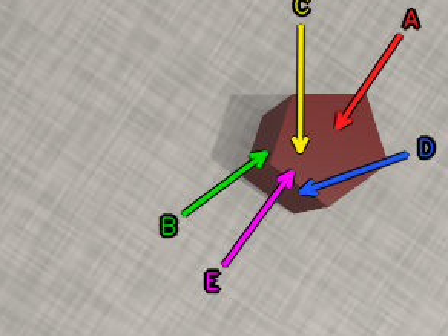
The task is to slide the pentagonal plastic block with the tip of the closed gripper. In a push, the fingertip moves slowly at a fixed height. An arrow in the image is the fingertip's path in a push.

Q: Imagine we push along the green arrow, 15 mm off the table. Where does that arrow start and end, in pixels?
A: From (184, 213) to (265, 153)

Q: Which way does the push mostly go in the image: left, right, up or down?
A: right

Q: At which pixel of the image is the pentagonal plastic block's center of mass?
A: (310, 152)

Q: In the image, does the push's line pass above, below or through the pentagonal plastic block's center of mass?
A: Above it

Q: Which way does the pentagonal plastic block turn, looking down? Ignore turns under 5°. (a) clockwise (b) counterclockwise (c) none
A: a
